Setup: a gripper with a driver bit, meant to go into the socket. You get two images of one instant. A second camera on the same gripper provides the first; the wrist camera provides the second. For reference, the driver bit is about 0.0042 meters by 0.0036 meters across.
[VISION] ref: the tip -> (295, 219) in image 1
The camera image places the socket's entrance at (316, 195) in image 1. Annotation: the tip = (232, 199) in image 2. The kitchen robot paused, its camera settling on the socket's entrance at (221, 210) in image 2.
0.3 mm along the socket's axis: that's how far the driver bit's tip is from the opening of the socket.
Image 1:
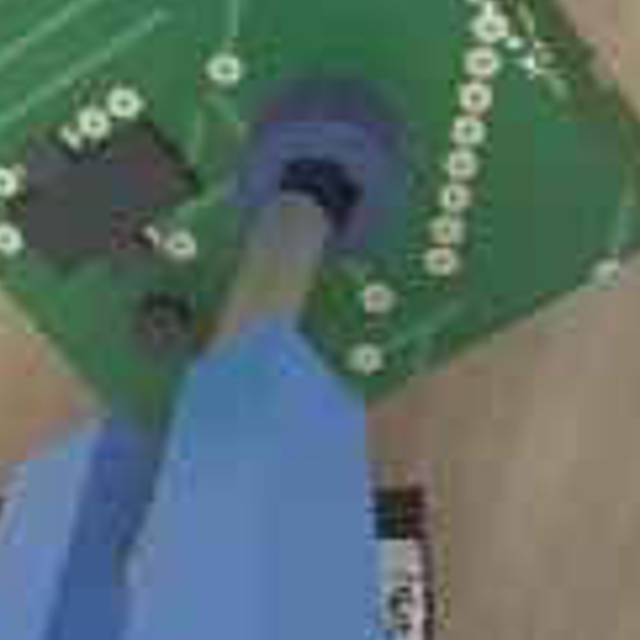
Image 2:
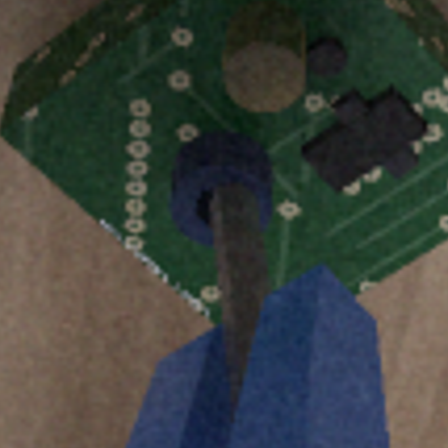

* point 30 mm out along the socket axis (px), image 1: (252, 511)
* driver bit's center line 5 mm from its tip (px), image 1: (277, 268)
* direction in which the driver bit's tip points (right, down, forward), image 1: [0.18, -0.57, 0.80]
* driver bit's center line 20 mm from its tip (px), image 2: (250, 329)
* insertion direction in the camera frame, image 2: [-0.05, -0.61, 0.79]
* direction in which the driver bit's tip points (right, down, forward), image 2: [-0.14, -0.54, 0.83]
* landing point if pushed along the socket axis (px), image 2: (232, 197)
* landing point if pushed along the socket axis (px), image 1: (296, 216)

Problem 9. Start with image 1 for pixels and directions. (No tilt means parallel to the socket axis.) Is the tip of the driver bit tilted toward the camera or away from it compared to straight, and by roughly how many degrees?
Toward the camera, 5°

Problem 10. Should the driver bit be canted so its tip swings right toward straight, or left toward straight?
Left

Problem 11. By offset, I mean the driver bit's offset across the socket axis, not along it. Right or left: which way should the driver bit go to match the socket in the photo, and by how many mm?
Right, 0.9 mm

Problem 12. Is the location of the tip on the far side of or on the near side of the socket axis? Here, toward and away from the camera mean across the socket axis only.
far side

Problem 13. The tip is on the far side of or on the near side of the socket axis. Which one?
far side

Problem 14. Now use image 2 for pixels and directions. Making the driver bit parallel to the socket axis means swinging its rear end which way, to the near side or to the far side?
far side

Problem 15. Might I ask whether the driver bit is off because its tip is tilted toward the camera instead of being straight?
No
